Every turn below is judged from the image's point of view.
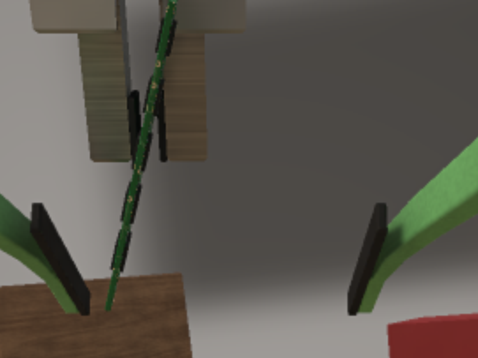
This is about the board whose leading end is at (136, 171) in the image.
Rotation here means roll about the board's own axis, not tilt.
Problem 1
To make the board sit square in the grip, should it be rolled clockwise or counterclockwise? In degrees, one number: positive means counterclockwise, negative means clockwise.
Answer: +16
